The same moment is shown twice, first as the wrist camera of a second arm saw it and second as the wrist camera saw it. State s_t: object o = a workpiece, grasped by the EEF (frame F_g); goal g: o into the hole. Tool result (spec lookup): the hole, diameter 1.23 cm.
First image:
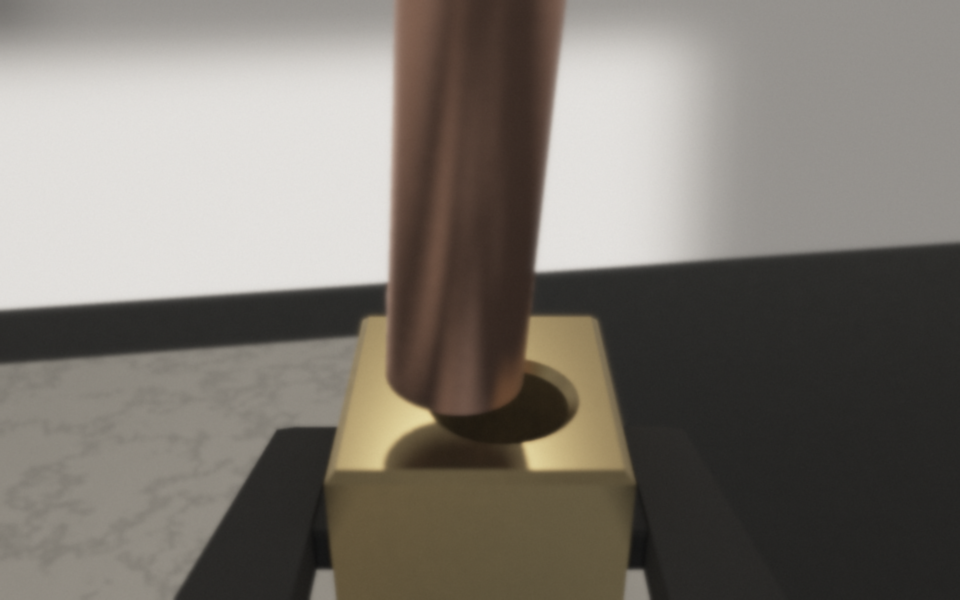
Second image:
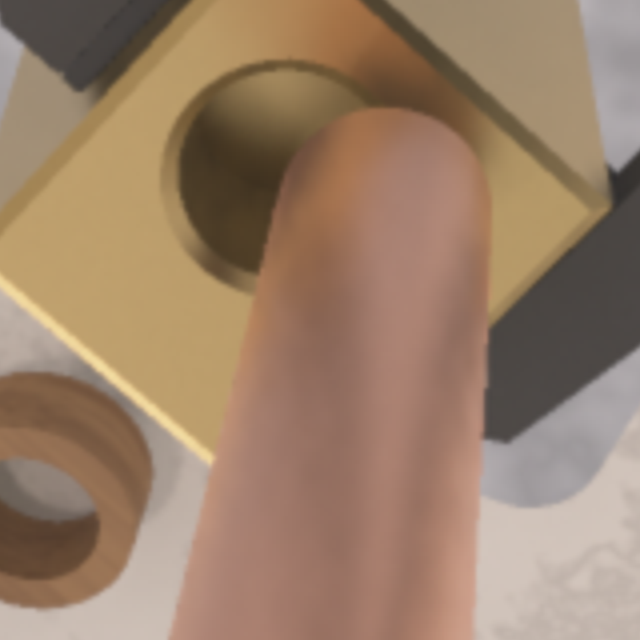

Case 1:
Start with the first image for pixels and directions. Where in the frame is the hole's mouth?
(502, 397)
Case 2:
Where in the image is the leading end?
(454, 373)
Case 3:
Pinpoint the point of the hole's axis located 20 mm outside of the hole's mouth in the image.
(505, 194)
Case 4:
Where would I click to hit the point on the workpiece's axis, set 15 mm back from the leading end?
(465, 213)
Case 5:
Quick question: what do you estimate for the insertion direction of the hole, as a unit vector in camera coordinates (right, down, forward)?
[0.00, 0.88, 0.47]
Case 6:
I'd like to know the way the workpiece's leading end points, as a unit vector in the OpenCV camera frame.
[-0.07, 0.87, 0.49]
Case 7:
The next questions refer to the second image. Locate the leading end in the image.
(384, 213)
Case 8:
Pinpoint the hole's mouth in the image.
(284, 181)
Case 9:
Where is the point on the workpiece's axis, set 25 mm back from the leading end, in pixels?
(364, 351)
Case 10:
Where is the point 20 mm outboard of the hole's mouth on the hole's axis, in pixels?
(275, 306)
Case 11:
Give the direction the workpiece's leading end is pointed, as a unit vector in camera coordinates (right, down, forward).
[0.10, -0.42, 0.90]
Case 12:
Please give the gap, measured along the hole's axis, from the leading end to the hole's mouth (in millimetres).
5
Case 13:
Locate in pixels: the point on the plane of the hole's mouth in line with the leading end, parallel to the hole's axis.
(385, 184)
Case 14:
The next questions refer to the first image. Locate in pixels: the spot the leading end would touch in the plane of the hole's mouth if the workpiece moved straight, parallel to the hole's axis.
(455, 421)
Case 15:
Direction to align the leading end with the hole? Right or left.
Right
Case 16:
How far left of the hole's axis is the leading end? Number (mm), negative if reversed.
+4
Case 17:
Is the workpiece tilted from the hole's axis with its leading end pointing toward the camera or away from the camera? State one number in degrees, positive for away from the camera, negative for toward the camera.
+1
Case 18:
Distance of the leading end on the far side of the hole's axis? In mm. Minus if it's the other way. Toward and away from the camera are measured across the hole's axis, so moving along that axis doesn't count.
-4
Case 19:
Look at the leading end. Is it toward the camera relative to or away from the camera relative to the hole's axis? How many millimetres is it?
4 mm toward
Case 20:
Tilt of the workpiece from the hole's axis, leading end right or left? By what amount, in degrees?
4 degrees left
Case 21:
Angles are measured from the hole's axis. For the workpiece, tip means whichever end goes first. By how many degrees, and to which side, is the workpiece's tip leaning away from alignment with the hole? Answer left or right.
4 degrees, left
